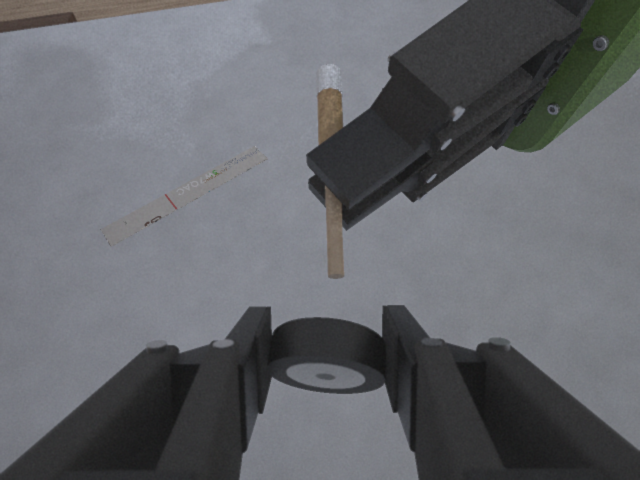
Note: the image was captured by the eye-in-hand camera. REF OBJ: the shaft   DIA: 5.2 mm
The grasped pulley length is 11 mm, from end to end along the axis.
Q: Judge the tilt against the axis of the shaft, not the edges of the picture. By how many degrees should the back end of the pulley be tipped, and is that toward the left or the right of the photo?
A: 7°, toward the right.
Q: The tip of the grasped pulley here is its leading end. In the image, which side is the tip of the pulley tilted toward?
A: Right
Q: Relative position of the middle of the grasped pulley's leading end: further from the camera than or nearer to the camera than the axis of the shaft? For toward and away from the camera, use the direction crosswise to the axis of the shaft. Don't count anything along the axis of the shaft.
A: further
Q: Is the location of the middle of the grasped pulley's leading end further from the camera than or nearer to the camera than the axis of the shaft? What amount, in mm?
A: further, 3.1 mm
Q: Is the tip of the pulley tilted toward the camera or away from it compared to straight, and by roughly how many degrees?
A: Away from the camera, 12°
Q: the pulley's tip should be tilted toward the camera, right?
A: yes
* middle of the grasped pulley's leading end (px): x=329, y=339
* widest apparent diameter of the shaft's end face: 17 px
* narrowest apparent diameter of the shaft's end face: 5 px
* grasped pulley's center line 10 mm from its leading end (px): x=325, y=372
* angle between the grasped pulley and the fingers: 47 degrees
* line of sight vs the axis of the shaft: 72 degrees
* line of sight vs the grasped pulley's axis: 69 degrees
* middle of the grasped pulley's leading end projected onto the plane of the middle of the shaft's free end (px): x=327, y=279
